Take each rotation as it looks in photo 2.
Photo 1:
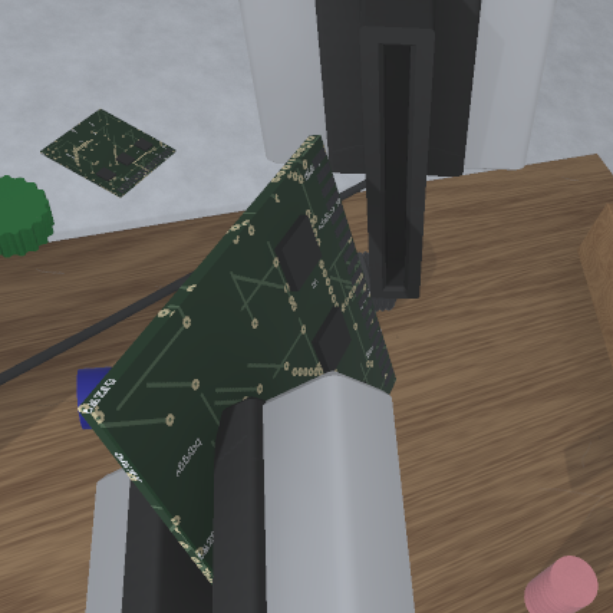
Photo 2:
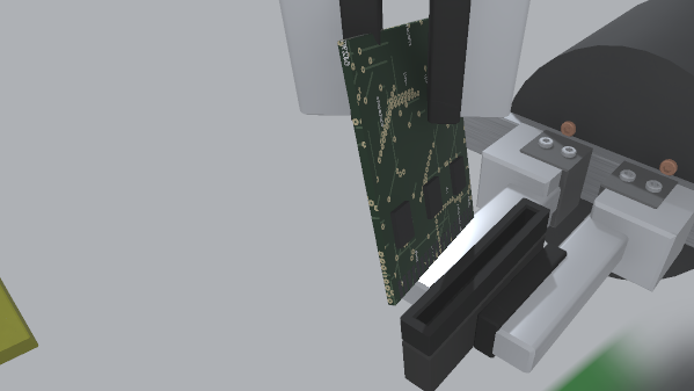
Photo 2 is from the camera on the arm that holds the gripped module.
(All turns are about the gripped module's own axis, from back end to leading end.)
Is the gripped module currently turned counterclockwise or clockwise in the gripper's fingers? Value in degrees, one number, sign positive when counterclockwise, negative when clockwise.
-26
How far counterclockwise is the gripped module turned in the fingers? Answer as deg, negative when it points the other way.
-26
